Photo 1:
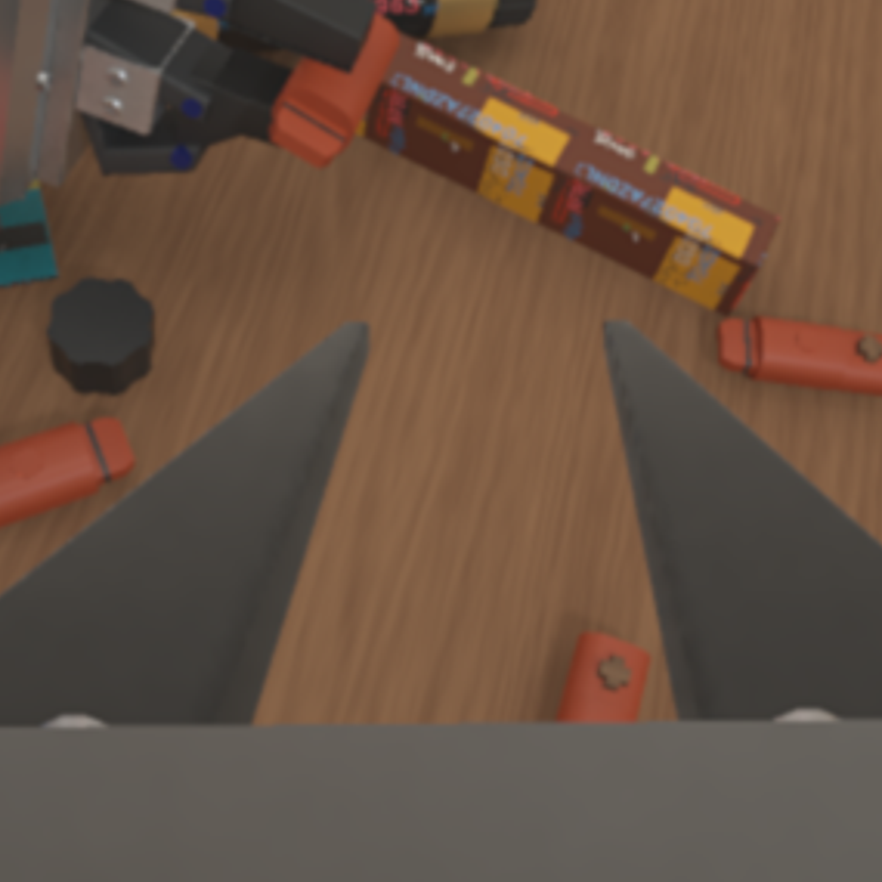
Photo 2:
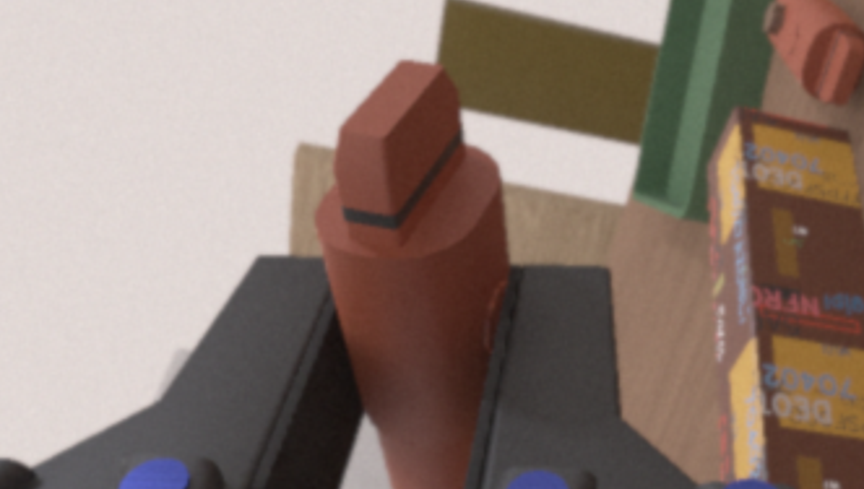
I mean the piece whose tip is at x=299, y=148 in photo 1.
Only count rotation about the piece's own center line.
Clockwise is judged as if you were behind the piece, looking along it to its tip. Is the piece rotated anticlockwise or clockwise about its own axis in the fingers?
anticlockwise
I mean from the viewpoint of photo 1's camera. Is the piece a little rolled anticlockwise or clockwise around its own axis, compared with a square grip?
clockwise
